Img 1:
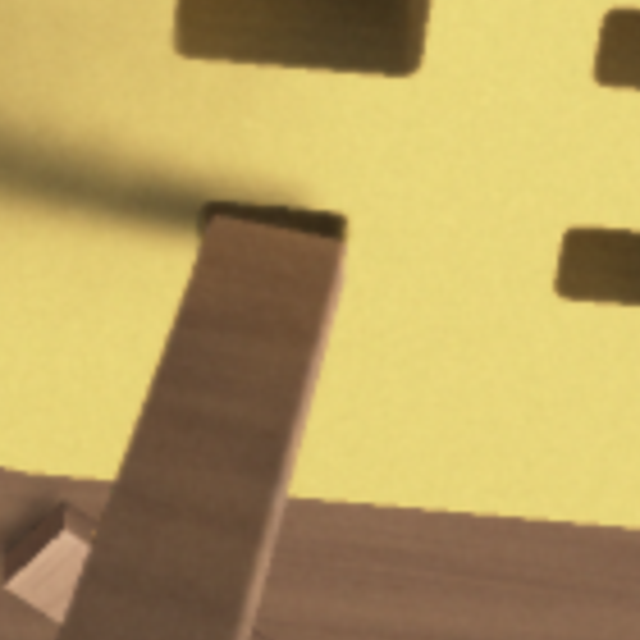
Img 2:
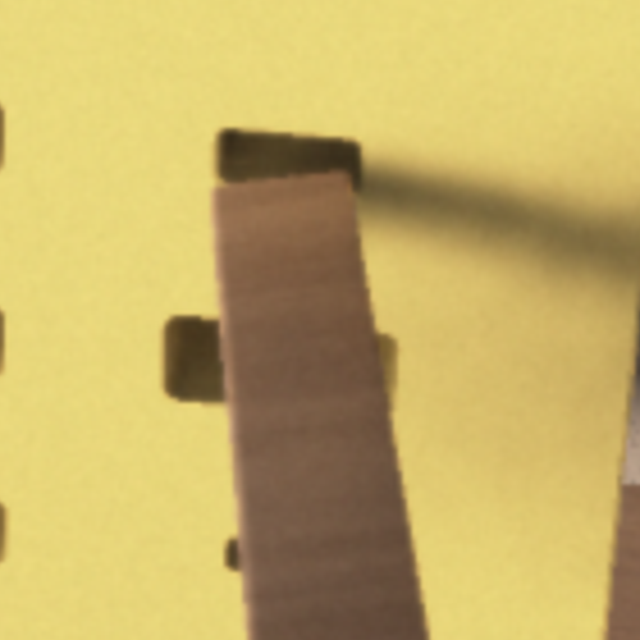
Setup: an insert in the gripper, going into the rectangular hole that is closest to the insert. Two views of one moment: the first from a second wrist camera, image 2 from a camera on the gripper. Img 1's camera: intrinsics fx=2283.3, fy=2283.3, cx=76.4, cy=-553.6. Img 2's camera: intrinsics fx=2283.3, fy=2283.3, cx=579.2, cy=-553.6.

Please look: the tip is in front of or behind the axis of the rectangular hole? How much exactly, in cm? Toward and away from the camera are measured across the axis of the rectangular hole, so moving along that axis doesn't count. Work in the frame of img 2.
0.09 cm behind
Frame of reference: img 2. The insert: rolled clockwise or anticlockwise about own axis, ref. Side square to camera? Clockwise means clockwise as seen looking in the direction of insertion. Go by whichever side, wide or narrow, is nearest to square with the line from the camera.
clockwise
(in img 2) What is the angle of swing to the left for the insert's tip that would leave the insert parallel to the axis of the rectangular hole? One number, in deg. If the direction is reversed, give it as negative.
-14
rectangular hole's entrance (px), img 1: x=272, y=235
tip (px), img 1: x=276, y=252
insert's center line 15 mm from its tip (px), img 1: x=225, y=414
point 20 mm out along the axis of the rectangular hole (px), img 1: x=288, y=468
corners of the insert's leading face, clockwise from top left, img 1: x=210, y=214, x=347, y=241, x=343, y=291, x=207, y=263
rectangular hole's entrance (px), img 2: x=288, y=163
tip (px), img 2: x=280, y=202
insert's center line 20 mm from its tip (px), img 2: x=311, y=436
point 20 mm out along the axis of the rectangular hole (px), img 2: x=232, y=385
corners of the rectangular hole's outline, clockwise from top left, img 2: x=217, y=129, x=361, y=142, x=358, y=197, x=216, y=184
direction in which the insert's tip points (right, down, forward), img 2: [-0.20, -0.35, 0.92]
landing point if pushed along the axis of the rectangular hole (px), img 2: x=287, y=175
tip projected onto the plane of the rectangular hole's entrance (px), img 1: x=274, y=224
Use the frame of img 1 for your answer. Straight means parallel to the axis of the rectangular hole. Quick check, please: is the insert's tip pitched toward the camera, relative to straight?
No
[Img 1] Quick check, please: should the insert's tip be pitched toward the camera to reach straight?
Yes
